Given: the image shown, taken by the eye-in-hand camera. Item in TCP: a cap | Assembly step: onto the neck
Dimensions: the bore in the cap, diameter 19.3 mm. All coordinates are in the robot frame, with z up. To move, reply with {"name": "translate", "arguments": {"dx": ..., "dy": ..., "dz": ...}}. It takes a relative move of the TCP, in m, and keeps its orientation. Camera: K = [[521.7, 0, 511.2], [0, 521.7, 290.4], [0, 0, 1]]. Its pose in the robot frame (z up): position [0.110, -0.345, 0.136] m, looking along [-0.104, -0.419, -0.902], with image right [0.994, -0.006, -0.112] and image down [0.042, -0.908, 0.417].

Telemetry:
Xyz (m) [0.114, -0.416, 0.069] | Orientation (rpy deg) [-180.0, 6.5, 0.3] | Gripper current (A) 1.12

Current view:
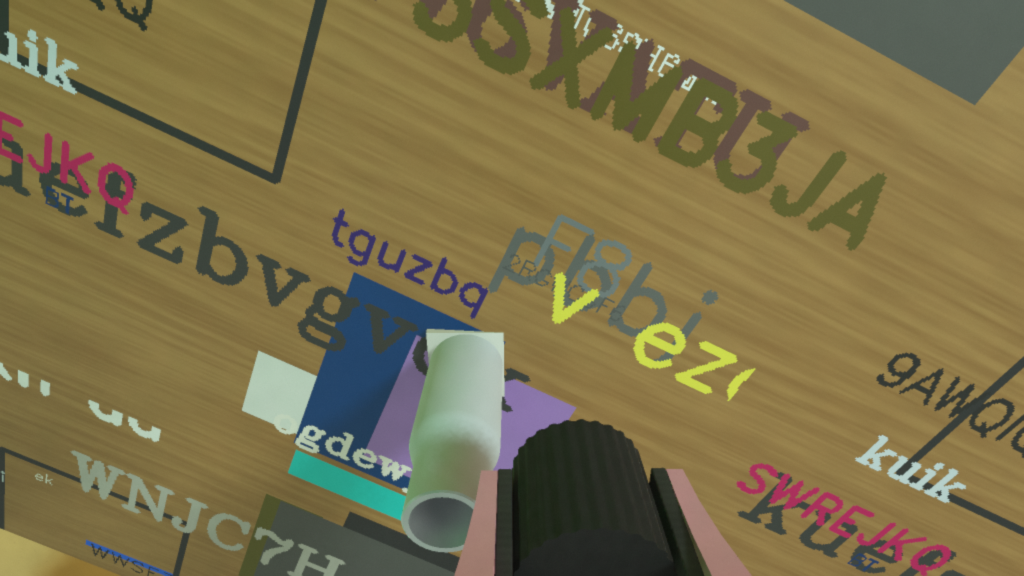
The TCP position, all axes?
[0.114, -0.416, 0.069]
